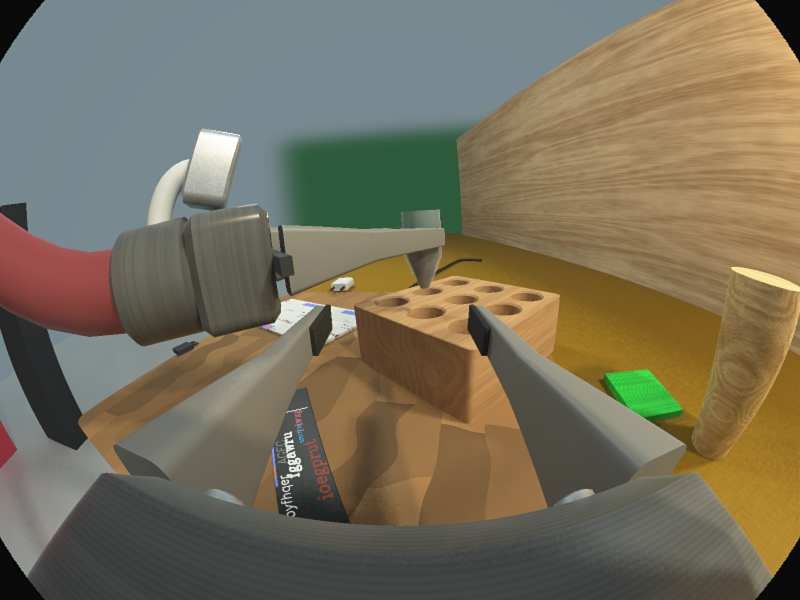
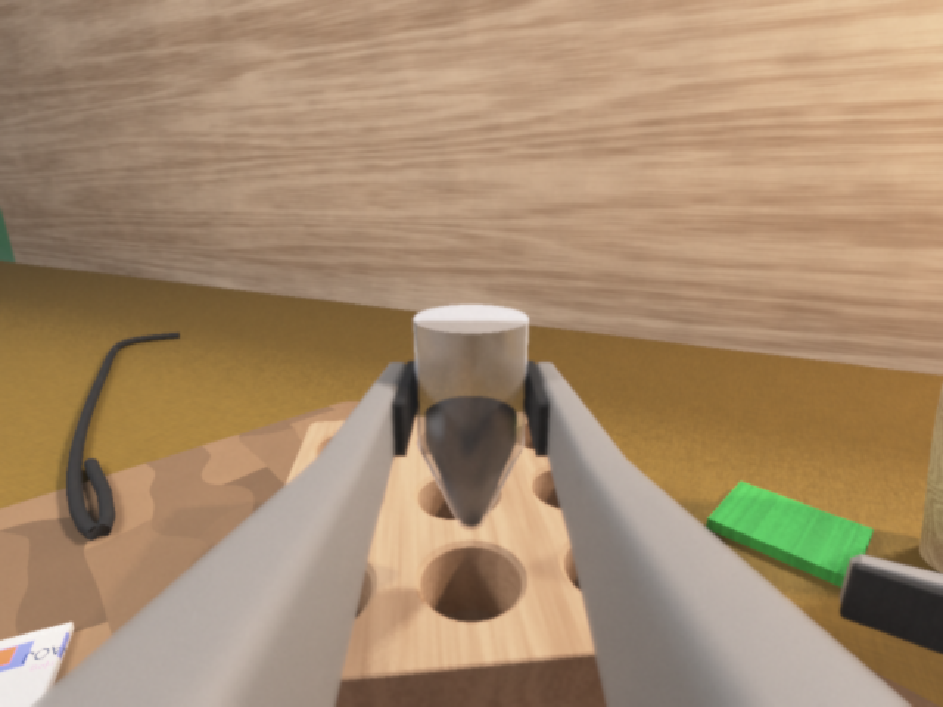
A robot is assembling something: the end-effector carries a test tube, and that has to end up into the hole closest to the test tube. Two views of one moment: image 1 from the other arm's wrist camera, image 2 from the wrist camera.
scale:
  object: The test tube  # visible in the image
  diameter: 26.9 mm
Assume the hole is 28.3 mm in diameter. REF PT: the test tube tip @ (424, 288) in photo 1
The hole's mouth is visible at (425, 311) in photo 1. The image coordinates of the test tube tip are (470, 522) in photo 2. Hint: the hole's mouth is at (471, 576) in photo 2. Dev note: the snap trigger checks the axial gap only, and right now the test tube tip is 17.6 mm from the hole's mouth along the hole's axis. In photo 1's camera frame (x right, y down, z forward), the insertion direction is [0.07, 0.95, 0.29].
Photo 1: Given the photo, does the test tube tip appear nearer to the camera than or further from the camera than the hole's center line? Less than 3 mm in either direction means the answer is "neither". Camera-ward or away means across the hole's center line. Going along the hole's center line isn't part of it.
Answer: neither

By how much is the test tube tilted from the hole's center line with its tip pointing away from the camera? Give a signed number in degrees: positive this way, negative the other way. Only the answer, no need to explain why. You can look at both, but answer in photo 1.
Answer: 0.0

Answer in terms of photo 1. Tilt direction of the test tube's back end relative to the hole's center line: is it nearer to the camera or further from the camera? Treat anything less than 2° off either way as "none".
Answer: none

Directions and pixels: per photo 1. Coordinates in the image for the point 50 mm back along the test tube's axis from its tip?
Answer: (420, 219)

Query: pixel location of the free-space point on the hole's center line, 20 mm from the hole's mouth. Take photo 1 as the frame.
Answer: (424, 285)

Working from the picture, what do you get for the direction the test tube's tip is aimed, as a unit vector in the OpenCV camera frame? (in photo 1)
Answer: [0.07, 0.95, 0.29]

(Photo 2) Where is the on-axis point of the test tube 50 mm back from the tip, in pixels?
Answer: (471, 343)

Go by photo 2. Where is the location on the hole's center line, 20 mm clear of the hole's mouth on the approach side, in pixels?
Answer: (471, 515)

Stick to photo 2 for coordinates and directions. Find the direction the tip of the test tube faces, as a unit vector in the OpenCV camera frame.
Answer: [0.00, 0.95, 0.31]

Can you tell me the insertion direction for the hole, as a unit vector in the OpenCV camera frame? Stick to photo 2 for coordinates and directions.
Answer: [0.00, 0.95, 0.31]

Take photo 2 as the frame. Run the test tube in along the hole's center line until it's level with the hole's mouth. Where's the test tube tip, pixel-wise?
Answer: (470, 576)

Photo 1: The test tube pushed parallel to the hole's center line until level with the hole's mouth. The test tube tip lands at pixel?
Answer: (426, 311)
